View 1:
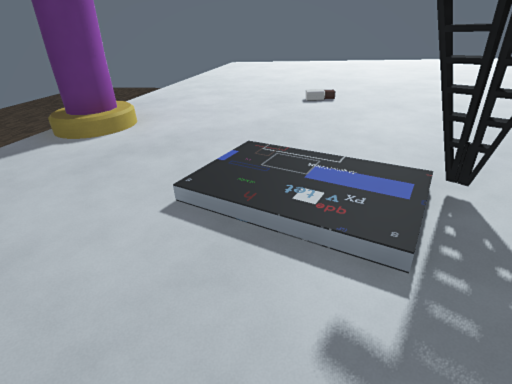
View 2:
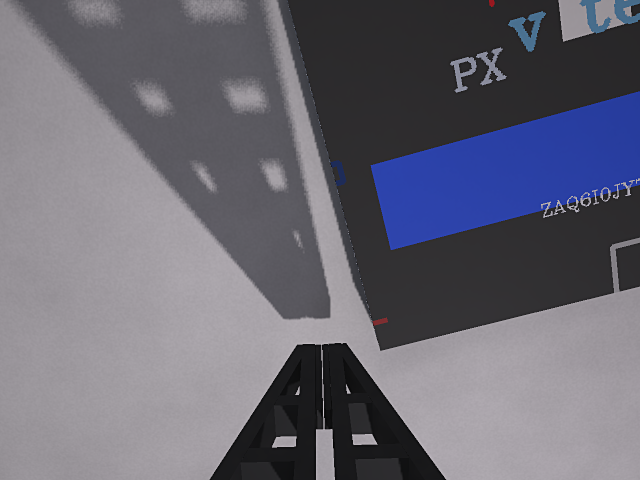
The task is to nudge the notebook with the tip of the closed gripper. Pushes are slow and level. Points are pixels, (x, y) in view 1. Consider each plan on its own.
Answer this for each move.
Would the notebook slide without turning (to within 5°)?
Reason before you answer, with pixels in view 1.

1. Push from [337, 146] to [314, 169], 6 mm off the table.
Center of mass: [303, 185]
Looking along the push, its line passes 2 mm right of the center of mass.
That leaves almost no lever to turn it.
Answer: Yes

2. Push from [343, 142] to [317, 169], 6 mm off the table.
Center of mass: [303, 185]
Looking along the push, its line passes 1 mm right of the center of mass.
That leaves almost no lever to turn it.
Answer: Yes
